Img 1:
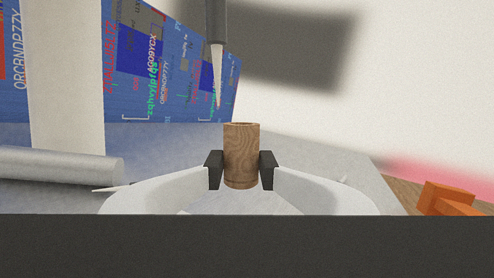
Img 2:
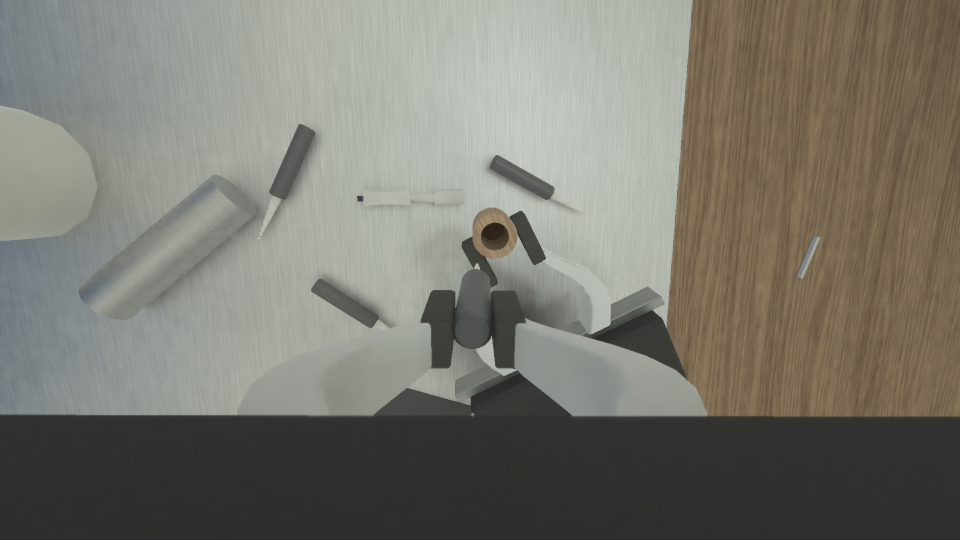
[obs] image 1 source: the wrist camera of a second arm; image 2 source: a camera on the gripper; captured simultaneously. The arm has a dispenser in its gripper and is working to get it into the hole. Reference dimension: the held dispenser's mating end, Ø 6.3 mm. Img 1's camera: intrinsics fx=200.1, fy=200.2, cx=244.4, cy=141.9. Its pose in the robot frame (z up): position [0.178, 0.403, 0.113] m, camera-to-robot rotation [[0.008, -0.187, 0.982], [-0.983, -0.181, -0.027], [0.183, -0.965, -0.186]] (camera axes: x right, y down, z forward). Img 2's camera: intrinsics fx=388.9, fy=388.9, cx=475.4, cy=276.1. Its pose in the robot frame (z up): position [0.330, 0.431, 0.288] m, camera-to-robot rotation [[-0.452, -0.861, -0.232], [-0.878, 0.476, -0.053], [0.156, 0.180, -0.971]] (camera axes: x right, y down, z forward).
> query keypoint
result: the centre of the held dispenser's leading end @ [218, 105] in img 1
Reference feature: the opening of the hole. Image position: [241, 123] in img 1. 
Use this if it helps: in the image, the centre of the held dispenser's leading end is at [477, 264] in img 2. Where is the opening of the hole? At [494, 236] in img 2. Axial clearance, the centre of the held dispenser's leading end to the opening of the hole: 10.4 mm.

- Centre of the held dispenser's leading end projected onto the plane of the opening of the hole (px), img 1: [218, 124]
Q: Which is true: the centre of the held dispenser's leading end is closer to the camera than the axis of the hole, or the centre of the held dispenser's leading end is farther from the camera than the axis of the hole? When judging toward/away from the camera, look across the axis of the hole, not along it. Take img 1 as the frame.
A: Closer
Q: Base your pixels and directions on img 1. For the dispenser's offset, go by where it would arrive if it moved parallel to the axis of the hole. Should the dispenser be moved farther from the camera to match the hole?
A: Yes
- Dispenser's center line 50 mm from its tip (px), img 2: [474, 296]
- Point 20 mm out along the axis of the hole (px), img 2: [497, 243]
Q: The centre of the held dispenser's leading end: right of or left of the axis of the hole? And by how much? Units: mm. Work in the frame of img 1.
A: Left, 14 mm
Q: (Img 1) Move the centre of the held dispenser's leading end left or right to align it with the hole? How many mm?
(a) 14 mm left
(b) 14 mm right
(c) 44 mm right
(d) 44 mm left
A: b
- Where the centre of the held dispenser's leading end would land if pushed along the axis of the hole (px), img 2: [476, 259]
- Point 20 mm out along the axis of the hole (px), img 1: [242, 89]
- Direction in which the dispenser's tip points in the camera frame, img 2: [0.02, -0.25, 0.97]
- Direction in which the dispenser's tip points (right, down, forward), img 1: [0.00, 0.99, 0.17]
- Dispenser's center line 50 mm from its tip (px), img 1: [215, 7]
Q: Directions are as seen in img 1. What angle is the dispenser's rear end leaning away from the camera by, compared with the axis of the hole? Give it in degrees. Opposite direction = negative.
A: 1
